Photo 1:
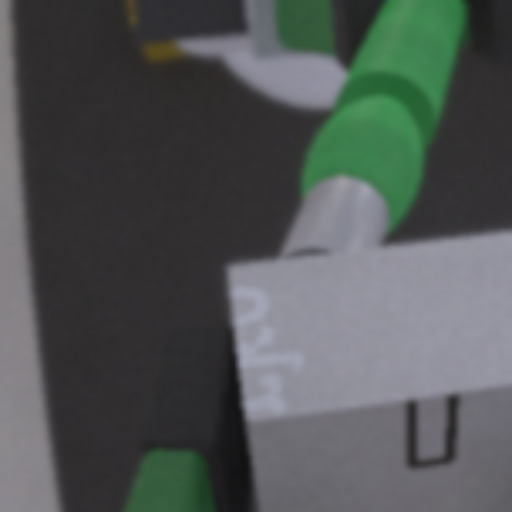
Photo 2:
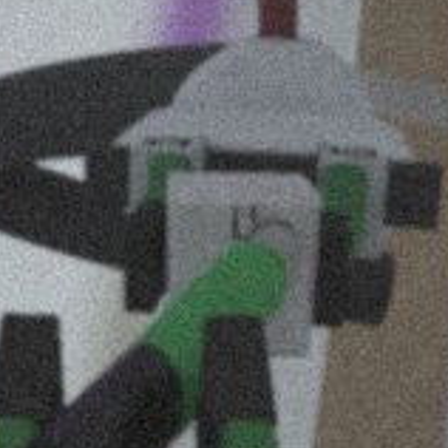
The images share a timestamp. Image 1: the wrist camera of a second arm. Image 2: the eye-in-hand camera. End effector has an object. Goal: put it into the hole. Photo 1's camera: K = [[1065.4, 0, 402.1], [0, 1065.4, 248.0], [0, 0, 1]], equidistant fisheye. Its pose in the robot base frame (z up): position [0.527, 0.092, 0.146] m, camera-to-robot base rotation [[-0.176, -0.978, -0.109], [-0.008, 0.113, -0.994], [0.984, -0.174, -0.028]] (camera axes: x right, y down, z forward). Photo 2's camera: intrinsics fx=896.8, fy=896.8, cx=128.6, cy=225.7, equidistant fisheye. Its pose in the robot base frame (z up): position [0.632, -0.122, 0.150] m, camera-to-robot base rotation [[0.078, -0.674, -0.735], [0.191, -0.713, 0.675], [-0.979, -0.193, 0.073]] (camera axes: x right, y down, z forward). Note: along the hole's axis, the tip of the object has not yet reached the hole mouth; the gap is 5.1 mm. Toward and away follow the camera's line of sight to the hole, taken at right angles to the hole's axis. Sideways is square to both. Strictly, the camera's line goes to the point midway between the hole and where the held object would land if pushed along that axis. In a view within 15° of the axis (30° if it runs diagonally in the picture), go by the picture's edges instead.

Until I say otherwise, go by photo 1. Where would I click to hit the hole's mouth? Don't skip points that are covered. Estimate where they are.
[327, 316]
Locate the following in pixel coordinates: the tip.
[319, 284]
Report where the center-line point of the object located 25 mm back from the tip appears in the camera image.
[370, 151]
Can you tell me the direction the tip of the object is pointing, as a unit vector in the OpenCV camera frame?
[-0.18, 0.60, -0.78]
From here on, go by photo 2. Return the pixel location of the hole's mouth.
[272, 242]
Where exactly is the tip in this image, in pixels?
[276, 250]
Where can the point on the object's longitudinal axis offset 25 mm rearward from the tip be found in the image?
[240, 293]
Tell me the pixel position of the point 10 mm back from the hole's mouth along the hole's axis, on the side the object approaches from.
[281, 258]
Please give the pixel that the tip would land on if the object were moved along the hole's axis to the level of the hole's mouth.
[272, 242]
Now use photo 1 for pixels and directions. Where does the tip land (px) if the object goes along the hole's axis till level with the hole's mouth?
[327, 316]
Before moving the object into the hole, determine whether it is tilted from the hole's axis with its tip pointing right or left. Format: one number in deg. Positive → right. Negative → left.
-22
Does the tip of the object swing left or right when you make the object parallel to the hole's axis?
right
